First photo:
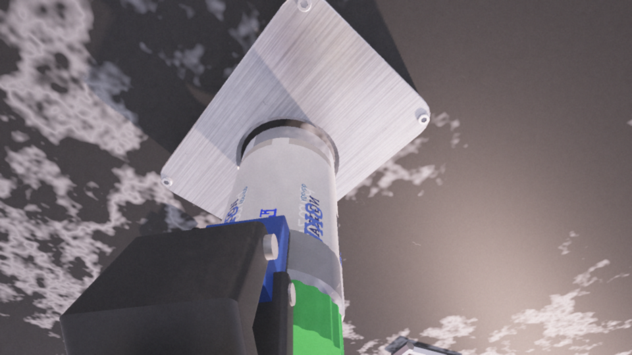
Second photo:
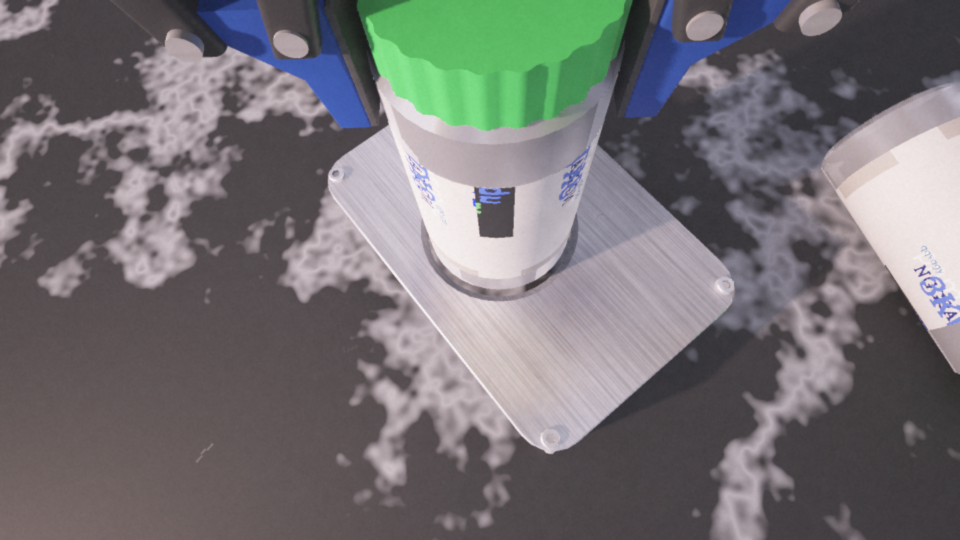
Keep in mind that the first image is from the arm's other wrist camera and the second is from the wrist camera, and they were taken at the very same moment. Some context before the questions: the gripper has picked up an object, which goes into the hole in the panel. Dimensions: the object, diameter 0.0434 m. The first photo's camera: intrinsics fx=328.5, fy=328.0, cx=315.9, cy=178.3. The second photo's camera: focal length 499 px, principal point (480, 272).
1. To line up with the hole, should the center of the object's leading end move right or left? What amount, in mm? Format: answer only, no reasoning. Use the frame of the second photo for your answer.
0 mm
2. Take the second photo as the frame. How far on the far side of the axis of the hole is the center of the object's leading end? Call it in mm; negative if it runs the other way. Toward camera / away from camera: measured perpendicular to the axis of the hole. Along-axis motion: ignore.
-1
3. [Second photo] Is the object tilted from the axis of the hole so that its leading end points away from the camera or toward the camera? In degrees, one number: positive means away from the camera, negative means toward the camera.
0
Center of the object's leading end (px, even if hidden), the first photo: (288, 164)
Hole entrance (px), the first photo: (287, 163)
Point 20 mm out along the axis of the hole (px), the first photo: (284, 188)
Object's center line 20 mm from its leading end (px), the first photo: (285, 190)
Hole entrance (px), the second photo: (499, 225)
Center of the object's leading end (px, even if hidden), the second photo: (499, 225)
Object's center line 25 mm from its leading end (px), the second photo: (498, 186)
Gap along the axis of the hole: 1 mm
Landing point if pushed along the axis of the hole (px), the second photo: (499, 227)
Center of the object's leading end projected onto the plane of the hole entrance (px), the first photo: (289, 162)
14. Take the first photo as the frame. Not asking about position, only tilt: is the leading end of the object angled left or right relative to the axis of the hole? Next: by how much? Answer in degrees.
0°
